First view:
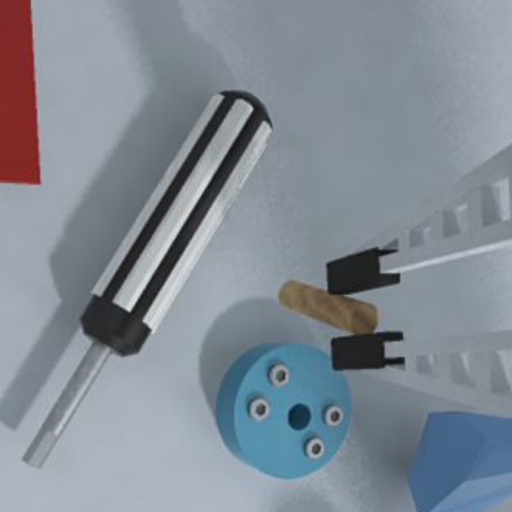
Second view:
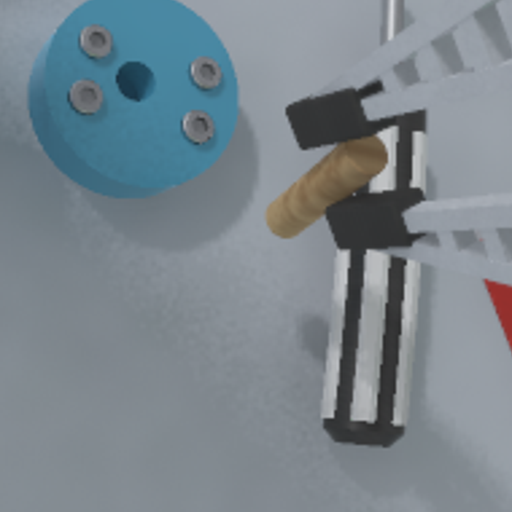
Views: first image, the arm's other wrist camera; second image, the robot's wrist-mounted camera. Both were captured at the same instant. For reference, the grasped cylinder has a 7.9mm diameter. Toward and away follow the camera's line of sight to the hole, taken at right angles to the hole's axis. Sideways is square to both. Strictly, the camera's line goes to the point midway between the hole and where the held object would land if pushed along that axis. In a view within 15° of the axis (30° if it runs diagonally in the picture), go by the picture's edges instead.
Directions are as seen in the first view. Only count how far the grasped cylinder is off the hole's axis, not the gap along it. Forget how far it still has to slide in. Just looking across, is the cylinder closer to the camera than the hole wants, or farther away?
closer
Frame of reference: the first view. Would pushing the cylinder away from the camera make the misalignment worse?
No
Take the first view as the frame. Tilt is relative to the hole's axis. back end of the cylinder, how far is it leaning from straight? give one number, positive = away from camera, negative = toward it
+1.9°
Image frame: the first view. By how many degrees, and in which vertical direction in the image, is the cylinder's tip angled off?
11.4° up
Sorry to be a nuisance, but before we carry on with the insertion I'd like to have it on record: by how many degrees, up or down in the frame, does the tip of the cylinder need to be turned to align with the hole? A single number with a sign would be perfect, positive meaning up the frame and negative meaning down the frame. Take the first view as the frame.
-11.4°
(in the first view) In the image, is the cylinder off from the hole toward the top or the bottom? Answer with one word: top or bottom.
top
